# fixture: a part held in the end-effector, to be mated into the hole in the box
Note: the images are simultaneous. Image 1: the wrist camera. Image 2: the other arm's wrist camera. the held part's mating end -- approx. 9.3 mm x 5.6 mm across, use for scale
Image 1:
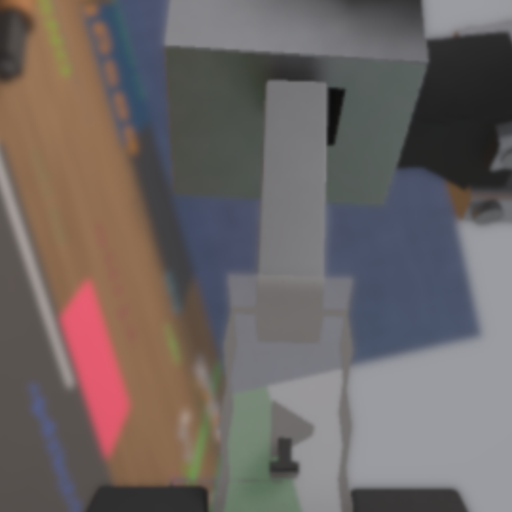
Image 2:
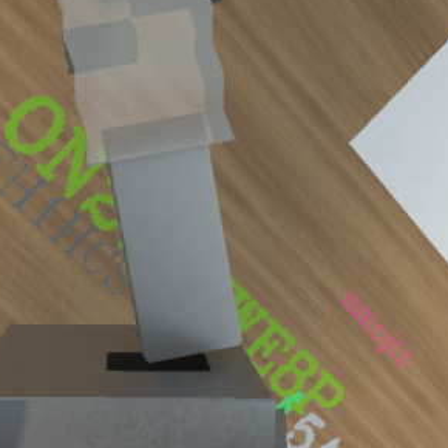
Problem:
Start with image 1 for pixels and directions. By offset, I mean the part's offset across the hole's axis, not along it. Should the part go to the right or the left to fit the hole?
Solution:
It should go to the right.
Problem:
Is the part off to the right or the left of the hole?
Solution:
It's off to the left.
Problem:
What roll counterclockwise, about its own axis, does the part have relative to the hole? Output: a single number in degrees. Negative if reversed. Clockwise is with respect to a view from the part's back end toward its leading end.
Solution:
3.5
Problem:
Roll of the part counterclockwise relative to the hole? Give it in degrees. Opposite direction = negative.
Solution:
3.5
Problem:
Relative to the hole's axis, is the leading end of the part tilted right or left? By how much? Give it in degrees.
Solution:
right, 0.9°
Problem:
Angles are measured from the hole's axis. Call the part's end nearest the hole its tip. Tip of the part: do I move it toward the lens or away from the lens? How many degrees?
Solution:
Away from the lens, 10.6°
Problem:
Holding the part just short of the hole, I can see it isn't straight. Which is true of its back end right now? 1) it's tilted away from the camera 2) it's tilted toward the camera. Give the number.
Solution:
1
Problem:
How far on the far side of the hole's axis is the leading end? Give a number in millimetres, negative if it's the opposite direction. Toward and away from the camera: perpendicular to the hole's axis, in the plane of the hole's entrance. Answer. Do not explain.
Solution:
-3.4
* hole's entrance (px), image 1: [310, 116]
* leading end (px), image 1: [295, 103]
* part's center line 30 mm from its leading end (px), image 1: [285, 426]
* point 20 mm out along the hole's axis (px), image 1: [309, 299]
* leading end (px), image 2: [189, 346]
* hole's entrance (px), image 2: [157, 361]
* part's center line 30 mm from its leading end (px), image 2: [135, 37]
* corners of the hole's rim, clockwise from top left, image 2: [107, 352], [204, 352], [211, 371], [105, 371]
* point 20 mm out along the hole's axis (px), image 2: [159, 149]
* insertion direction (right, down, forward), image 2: [-0.01, 1.00, 0.08]
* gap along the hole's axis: 1.0 mm
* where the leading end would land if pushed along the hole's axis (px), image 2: [189, 356]
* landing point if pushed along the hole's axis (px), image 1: [296, 95]
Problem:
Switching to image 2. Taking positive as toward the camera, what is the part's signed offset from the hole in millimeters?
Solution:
-1.9 mm
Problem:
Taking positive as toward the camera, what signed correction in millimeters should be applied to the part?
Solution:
+1.9 mm
